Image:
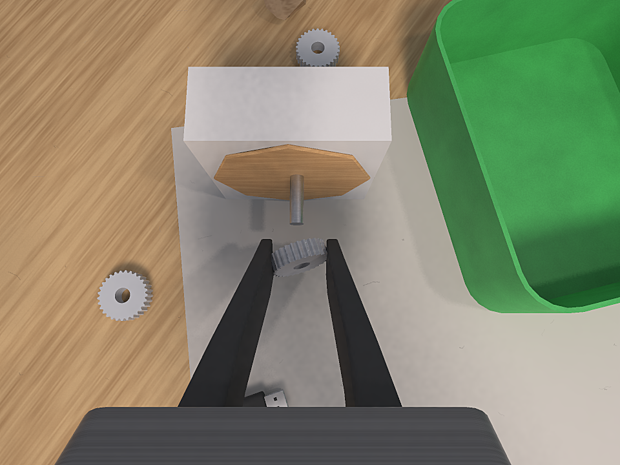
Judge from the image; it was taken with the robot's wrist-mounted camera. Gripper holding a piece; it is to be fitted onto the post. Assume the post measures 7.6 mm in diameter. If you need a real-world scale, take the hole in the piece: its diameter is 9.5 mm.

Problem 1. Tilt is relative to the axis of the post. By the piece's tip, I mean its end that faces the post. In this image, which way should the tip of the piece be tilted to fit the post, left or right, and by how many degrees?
Right, 18 degrees
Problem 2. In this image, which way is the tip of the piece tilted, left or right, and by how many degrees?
Left, 18 degrees
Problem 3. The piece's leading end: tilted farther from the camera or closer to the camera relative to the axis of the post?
Farther
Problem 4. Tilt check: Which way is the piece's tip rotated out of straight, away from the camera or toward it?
The tip is rotated 8° away from the camera.
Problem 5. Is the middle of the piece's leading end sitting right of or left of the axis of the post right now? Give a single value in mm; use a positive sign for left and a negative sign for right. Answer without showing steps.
-0.1
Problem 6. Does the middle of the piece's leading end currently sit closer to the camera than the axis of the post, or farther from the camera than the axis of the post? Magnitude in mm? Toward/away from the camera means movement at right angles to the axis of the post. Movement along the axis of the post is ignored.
Unclear from this view: somewhere between 4.0 mm closer and 7.0 mm farther. I'd look again from closer, or from another side.
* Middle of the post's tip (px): (296, 223)
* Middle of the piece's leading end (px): (296, 250)
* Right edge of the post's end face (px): (303, 223)
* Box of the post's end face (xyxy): [289, 222, 303, 225]
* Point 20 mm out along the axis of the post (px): (296, 261)
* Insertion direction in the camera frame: [0.00, -0.98, 0.20]
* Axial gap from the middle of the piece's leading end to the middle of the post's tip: 13.6 mm
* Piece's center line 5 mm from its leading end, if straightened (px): (296, 259)
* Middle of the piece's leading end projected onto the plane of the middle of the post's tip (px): (296, 225)
